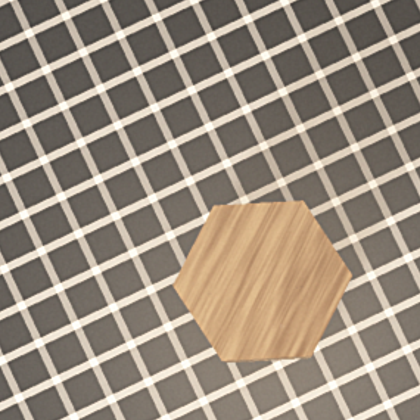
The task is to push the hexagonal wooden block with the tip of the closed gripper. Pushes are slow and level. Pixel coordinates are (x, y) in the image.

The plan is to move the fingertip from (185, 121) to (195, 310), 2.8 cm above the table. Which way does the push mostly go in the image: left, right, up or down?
down

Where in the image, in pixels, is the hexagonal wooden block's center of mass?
(263, 284)

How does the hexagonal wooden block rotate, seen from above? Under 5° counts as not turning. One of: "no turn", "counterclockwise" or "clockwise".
counterclockwise
